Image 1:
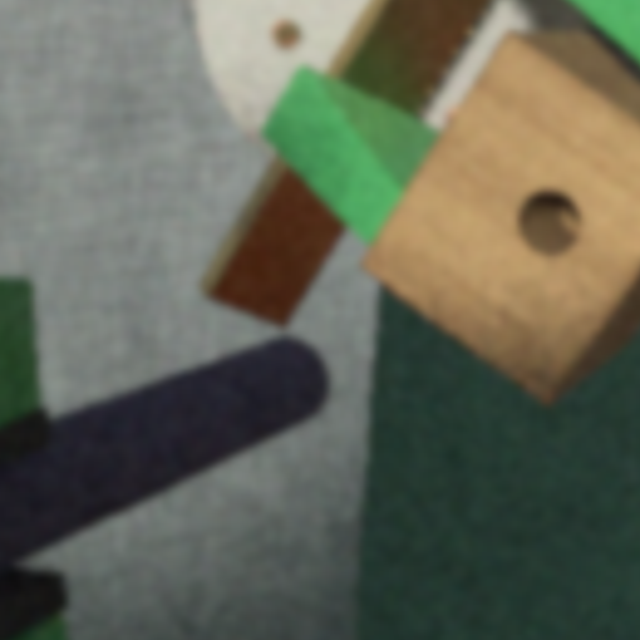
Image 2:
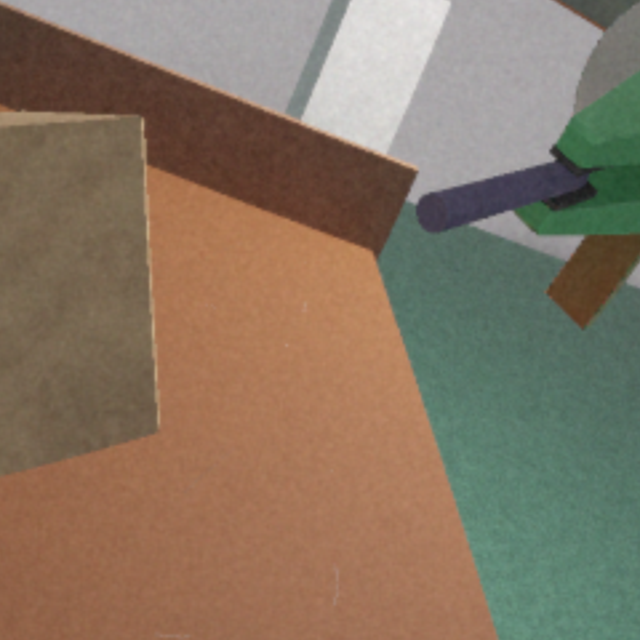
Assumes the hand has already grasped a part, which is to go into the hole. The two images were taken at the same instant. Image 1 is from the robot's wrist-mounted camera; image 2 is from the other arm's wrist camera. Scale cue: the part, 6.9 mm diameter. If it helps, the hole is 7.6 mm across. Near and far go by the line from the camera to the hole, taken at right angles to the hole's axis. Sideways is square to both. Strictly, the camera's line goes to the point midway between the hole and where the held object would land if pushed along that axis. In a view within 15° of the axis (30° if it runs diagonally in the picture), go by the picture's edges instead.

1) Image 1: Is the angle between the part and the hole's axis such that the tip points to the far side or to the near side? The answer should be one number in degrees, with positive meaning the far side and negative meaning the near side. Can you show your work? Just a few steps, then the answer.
If it were straight, the part would be seen about 28° from end-on
It's seen about 27° from end-on
Its back end leans 28 - 27 = 1° to the near side, so its tip points to the far side
=> 1

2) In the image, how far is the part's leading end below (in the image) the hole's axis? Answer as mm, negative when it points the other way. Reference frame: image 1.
4.1

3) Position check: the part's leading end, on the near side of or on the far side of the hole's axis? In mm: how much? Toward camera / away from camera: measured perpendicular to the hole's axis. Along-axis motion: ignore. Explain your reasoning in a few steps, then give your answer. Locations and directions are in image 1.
Image 1: tip at (289, 380), hole at (549, 222)
Image 2: tip at (431, 213), hole at (77, 242)
Let g be the gap along the axis, d the offset away from image 1's camera, and s the offset downward in image 1
s ≈ 4.1 mm
In image 1 it looks 23.0 mm out along the axis: 0.29 g + 0.96 d - 0.04 s = 23.0
In image 2 it looks 57.2 mm out along the axis: 0.89 g + 0.16 d - 0.43 s = 57.2
Solving: g = 65.5 mm, d = 4.4 mm
=> Far side, 4.4 mm

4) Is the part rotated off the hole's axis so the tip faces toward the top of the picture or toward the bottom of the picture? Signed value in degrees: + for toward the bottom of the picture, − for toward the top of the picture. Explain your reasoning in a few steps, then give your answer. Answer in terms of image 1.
Tip at (289, 380)
30 mm back along its center line: (85, 466)
If it were straight, that would be at (81, 472)
The difference has a component of 4.1 px toward the top of the picture
At about 16.87 px/mm, that's 4.1 / 16.87 = 0.2 mm
Its back end leans asin(0.2 / 30) = 0° that way
=> 0
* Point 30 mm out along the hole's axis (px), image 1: (464, 254)
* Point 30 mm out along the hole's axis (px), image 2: (273, 210)
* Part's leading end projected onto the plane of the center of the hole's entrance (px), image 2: (75, 288)
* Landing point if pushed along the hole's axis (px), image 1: (530, 269)

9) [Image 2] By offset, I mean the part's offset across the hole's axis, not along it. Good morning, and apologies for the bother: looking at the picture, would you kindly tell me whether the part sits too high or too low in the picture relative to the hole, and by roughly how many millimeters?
Too low, by 5.4 mm

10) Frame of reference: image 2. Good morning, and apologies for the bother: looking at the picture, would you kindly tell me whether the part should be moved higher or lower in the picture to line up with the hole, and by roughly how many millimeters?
Higher, by 5.4 mm

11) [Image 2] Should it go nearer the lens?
Yes

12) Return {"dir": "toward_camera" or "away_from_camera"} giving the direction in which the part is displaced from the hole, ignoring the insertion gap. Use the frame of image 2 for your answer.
{"dir": "away_from_camera"}
